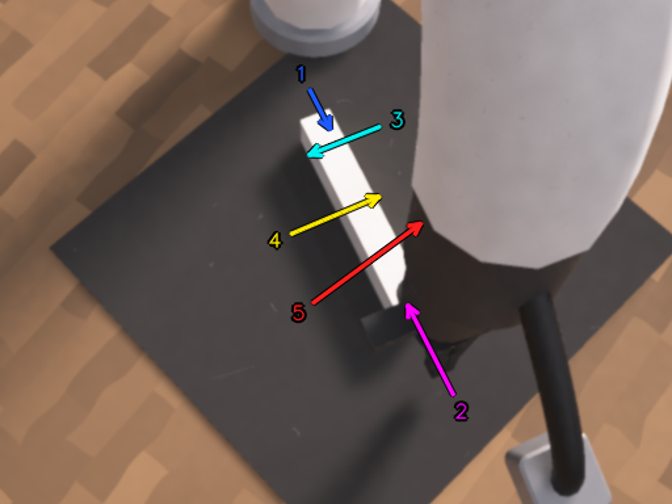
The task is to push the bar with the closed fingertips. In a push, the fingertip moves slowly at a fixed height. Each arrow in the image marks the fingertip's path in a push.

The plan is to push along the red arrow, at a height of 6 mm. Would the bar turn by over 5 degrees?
Yes.
